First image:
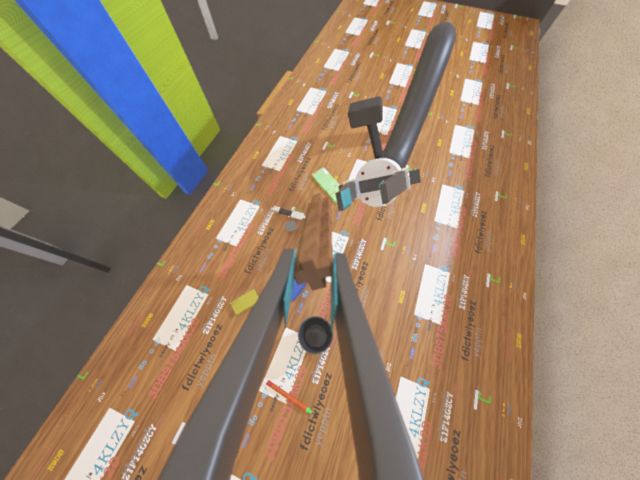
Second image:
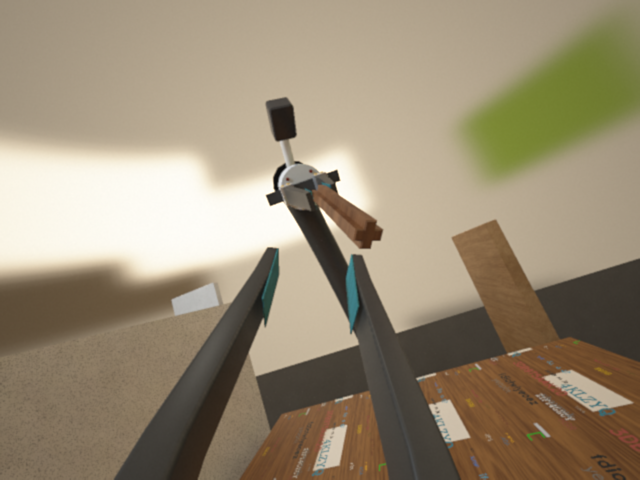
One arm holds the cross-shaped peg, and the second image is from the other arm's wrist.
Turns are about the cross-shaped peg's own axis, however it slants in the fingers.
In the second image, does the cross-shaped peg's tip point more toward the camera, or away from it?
Toward

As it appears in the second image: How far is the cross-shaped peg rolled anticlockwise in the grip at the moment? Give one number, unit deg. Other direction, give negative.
-23.8
